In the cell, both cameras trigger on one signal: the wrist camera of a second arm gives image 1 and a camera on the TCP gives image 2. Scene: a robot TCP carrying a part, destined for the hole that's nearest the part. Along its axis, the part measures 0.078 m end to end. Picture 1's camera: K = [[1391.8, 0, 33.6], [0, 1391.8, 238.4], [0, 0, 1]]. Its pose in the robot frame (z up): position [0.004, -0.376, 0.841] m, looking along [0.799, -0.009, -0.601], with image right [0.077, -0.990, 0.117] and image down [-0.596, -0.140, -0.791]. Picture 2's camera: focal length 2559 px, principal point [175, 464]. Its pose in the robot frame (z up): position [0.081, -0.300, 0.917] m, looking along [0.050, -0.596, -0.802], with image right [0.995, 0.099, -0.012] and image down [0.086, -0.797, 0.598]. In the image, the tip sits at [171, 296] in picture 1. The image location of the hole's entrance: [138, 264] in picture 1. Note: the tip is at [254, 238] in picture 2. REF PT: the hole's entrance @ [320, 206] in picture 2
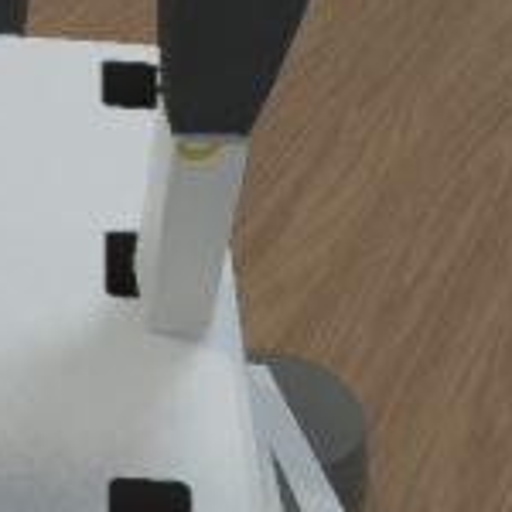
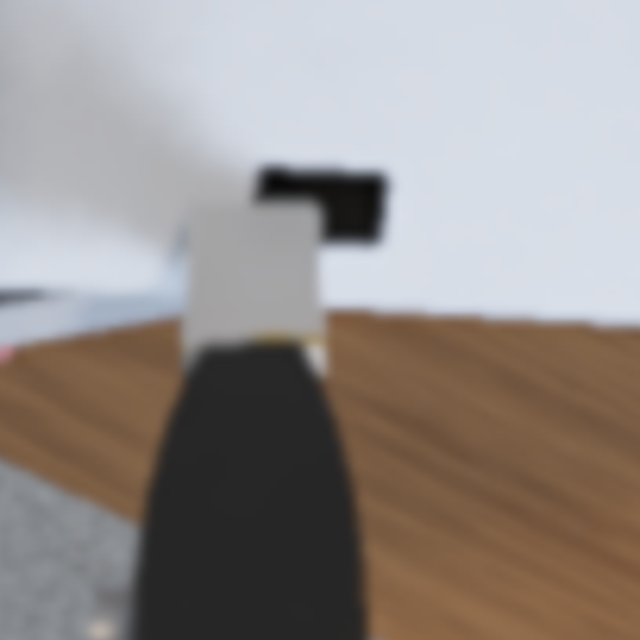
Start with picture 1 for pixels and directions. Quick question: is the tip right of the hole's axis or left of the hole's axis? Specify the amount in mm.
right, 3.1 mm
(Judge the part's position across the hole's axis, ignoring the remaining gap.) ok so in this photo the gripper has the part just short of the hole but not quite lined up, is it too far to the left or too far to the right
too far to the right
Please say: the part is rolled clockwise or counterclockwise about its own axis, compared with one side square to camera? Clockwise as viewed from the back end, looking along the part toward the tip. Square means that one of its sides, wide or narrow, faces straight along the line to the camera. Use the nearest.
counterclockwise
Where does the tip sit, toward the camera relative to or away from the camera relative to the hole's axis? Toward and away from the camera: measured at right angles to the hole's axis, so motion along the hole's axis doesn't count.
toward
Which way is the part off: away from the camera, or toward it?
toward
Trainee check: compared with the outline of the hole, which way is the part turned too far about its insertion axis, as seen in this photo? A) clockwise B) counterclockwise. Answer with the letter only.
B
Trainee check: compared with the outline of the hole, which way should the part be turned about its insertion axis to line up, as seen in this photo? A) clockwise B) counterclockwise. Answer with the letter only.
A
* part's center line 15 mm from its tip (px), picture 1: [197, 146]
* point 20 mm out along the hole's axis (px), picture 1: [166, 60]
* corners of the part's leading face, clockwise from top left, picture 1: [134, 264], [195, 265], [211, 330], [146, 330]
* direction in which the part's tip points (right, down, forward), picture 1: [-0.07, 0.78, 0.62]
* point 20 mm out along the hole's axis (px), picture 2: [326, 362]
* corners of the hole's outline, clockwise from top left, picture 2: [254, 162], [393, 170], [384, 250], [248, 242]
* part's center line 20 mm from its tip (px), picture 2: [253, 399]
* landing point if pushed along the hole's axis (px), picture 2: [254, 237]
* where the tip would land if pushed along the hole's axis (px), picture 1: [171, 298]
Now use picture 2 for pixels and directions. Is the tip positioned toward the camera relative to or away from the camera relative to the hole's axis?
away
